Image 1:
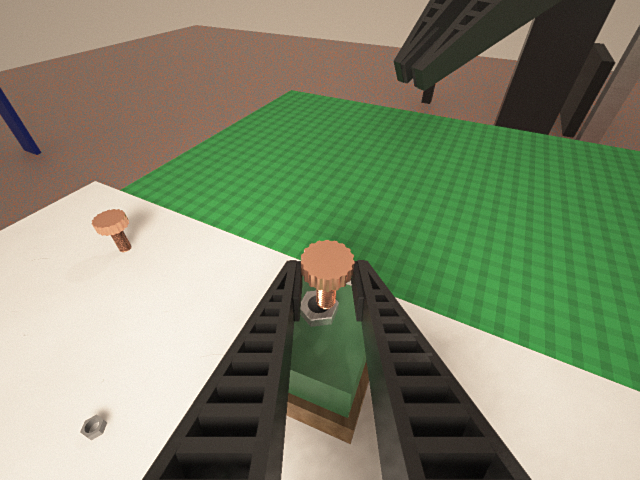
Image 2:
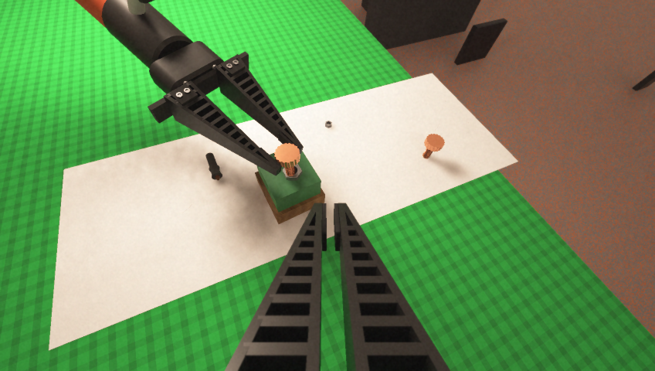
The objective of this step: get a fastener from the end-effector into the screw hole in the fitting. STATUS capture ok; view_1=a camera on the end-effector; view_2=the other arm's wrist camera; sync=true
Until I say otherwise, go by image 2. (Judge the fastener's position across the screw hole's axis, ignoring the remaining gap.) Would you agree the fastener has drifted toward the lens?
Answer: Yes

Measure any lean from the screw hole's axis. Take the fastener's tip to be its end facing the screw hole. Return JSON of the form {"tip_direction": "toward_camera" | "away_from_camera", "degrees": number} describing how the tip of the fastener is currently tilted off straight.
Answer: {"tip_direction": "toward_camera", "degrees": 2}

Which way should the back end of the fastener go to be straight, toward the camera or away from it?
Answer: Toward the camera, by 2°.

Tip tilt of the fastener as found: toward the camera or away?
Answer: As found, the tip is tilted 2° toward the camera.

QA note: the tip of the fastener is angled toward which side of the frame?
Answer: Right

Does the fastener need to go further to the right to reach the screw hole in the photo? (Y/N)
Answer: Y
